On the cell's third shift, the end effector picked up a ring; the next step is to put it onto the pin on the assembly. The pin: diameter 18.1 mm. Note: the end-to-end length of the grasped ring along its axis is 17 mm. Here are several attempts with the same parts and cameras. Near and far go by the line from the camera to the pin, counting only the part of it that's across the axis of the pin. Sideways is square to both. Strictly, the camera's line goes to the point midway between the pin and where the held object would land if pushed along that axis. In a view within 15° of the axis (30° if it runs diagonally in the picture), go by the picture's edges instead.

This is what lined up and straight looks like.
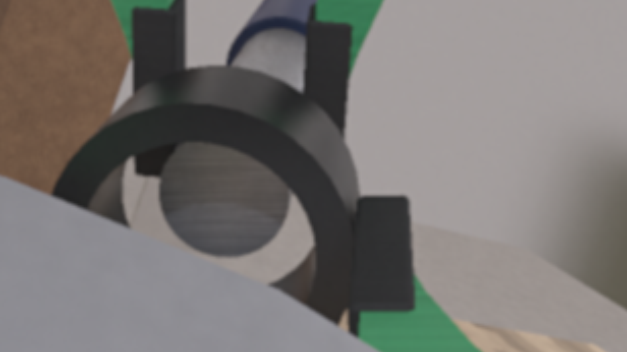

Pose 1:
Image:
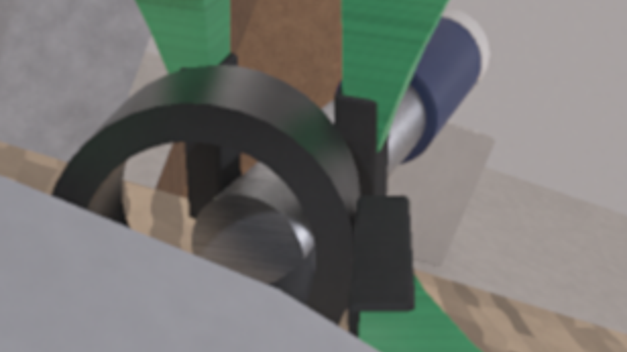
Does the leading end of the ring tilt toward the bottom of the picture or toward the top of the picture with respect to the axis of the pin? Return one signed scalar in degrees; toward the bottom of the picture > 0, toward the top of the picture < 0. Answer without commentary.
-11
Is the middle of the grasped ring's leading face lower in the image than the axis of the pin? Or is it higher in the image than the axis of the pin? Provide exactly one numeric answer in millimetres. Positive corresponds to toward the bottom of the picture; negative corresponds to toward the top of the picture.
-8.0
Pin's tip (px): (246, 253)
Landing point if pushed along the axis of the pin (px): (240, 182)
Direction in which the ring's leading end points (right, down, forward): [0.08, -0.20, 0.98]
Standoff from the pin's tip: 5.5 mm

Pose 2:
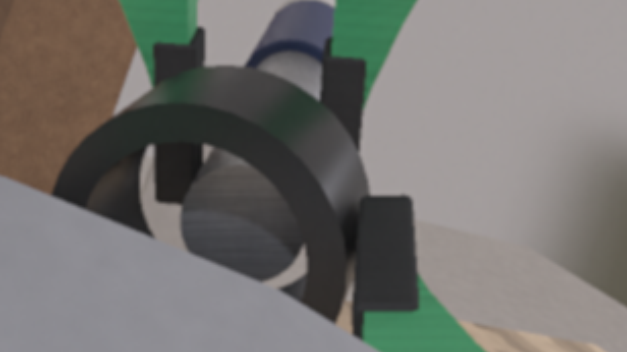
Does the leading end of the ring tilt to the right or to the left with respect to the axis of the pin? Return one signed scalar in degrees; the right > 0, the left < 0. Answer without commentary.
8
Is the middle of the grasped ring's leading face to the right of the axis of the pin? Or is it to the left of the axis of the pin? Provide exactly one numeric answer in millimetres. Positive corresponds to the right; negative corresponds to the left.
-2.3
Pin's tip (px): (242, 225)
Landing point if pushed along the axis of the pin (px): (240, 185)
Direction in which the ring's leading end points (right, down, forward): [0.22, -0.20, 0.95]
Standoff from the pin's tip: 4.2 mm

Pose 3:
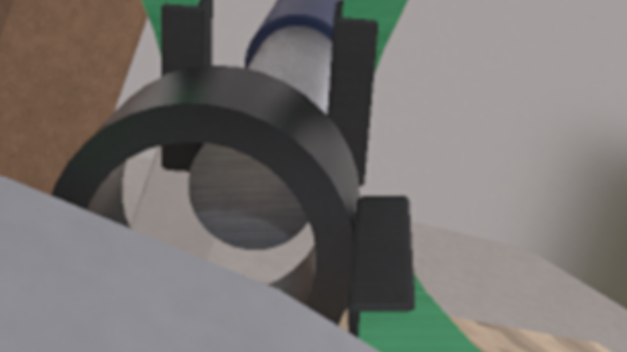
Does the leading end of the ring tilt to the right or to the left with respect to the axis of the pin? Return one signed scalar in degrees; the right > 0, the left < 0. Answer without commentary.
0
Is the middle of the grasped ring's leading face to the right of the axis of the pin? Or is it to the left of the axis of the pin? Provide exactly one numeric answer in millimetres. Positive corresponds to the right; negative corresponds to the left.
-3.3
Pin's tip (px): (252, 190)
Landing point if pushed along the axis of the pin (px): (226, 189)
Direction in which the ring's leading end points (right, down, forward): [0.08, -0.20, 0.98]
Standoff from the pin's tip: 2.7 mm

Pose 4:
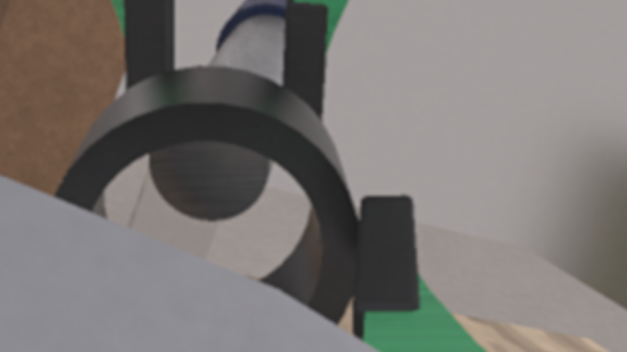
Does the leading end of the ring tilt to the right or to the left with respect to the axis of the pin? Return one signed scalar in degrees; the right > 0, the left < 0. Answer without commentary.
-8
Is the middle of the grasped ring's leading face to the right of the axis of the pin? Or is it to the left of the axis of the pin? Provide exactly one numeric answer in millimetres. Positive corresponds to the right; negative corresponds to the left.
2.2
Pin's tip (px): (208, 164)
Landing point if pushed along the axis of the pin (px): (222, 169)
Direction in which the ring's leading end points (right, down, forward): [-0.08, -0.19, 0.98]
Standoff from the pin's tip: 10.5 mm

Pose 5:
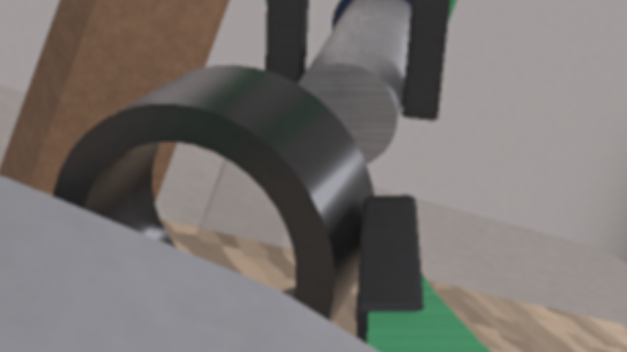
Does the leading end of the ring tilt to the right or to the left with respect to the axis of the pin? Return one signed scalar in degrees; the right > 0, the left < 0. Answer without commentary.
9
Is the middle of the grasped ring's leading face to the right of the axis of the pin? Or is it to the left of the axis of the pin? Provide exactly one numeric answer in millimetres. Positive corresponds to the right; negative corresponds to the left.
-7.4
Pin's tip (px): (342, 116)
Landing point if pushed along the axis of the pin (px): (285, 127)
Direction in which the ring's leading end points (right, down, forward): [0.33, -0.21, 0.92]
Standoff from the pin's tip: 29.4 mm

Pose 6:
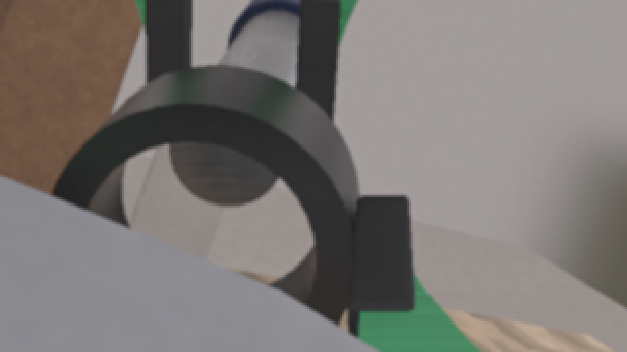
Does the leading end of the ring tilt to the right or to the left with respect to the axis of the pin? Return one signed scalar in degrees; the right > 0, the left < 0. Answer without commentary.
0
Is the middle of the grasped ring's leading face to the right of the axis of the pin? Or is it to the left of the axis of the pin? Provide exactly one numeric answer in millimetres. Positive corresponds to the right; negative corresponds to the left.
2.4
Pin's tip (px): (226, 151)
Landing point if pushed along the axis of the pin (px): (242, 154)
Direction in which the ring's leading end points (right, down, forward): [0.08, -0.20, 0.98]
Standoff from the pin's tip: 16.5 mm

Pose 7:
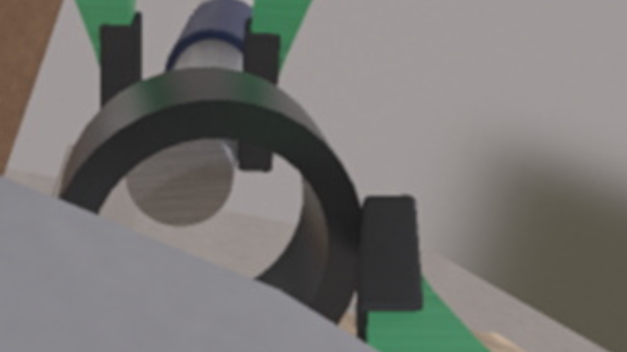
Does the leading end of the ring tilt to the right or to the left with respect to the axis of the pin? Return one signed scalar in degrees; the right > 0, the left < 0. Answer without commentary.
-9
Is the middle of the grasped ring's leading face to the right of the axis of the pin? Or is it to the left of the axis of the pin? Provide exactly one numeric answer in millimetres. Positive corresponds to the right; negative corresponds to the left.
4.1
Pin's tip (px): (179, 176)
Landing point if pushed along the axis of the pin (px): (217, 133)
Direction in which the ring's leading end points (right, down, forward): [-0.18, -0.17, 0.97]
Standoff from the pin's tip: 28.5 mm
